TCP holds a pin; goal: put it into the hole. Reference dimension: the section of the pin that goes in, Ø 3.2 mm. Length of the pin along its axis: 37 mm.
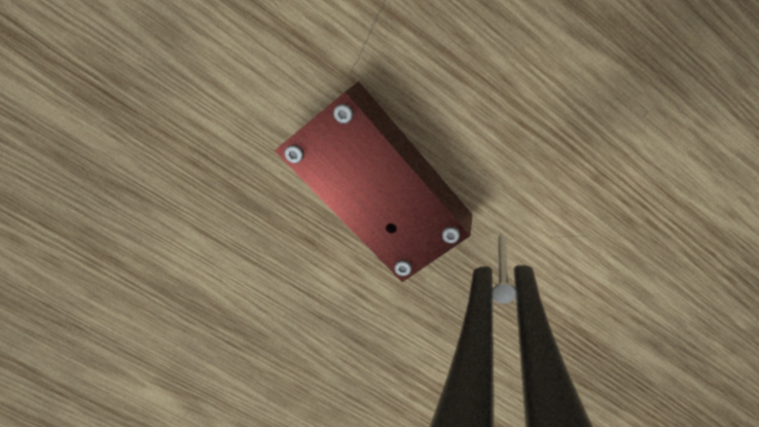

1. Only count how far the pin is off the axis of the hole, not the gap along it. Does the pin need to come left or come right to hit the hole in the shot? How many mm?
Left, 41.6 mm

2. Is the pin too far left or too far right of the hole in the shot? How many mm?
Right, 41.6 mm

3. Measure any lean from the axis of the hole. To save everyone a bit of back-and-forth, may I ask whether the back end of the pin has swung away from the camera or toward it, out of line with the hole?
Away

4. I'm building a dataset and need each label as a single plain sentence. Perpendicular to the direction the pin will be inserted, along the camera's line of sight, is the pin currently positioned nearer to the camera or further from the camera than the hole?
It is positioned nearer to the camera.

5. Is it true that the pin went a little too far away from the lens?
No
